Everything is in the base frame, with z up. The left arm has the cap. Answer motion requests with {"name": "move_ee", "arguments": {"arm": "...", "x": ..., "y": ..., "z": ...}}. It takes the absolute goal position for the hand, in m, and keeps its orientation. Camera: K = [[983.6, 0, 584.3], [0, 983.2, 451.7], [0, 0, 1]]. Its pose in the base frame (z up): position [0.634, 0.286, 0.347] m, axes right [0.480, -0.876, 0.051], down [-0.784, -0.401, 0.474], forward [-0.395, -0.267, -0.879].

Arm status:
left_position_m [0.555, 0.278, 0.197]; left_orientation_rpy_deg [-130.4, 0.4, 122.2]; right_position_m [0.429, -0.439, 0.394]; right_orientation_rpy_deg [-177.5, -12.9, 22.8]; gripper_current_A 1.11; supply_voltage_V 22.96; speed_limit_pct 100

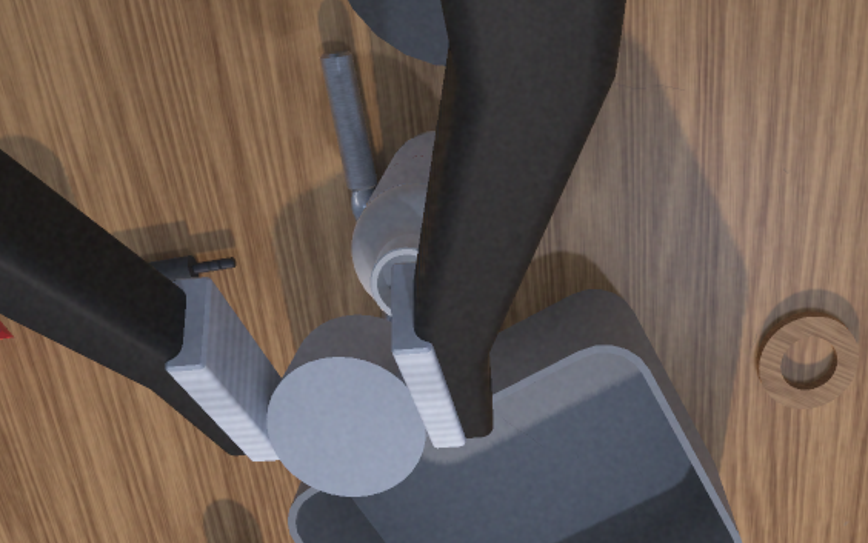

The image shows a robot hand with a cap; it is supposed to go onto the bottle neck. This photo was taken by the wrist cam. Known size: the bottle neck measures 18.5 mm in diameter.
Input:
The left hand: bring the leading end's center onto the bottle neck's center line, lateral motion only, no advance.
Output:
{"name": "move_ee", "arguments": {"arm": "left", "x": 0.550, "y": 0.275, "z": 0.197}}
